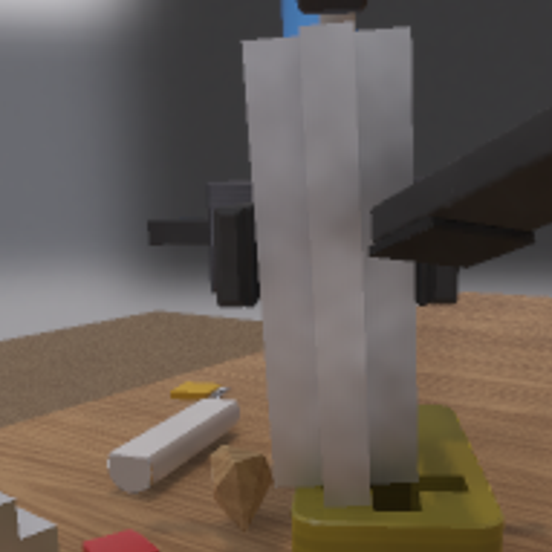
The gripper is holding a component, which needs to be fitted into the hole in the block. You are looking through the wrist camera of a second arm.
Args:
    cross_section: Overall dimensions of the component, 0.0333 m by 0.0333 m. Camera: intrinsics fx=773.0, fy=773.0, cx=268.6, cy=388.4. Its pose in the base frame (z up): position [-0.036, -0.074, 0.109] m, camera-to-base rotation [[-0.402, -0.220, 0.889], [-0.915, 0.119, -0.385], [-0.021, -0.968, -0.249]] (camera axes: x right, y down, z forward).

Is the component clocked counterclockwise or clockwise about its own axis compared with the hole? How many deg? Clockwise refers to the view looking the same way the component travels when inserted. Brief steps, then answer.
Across its lower end, its midline runs from (275, 479) to (415, 473)
Matched to the hole, that would run from (275, 478) to (416, 474)
So it's rolled about 2° counterclockwise
Final answer: 2° counterclockwise

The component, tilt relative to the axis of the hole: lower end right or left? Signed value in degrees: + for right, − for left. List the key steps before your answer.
Lower end at (345, 476)
50 mm back along its center line: (335, 266)
If it were straight, that would be at (346, 265)
The difference has a component of 10.0 px left
At about 4.53 px/mm, that's 10.0 / 4.53 = 2.2 mm
Its top leans asin(2.2 / 50) = 3° that way, so its lower end points right
Final answer: 3

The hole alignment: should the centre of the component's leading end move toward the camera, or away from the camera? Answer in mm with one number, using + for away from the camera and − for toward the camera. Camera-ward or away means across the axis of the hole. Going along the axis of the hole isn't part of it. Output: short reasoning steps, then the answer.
Lower end at (345, 476), hole at (393, 482)
Gap along the axis ≈ 1.1 mm
Pushed straight in, it lands at (345, 480)
Its miss has a component of 0.4 px away from the camera
Scale that way ≈ 1.54 px/mm
Offset = 0.4 / 1.54 = 0.3 mm
Final answer: -0.3

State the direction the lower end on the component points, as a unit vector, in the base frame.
[0.01, -0.06, -1.00]

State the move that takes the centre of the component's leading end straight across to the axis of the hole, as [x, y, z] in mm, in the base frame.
[-6.2, -9.7, 0.0]

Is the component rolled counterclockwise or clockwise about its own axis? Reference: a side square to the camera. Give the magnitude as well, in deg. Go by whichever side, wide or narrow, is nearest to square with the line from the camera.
1° counterclockwise

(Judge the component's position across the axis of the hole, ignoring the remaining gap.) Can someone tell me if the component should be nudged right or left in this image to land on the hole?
It should be nudged right.

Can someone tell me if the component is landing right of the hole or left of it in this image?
It's landing left of it.

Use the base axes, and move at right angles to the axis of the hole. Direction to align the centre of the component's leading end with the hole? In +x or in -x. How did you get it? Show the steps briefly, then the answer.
Move right ≈ 11.5 mm, along [-0.52, -0.86, 0.00]
Move away from the camera ≈ -0.3 mm, along [0.86, -0.52, 0.00]
x: 11.5 × -0.52 + -0.3 × 0.86 = -6.2 mm
Final answer: -x

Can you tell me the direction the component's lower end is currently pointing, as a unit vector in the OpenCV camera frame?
[0.07, 0.96, 0.28]

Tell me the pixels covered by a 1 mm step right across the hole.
4.3

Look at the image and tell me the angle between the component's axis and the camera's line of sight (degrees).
67
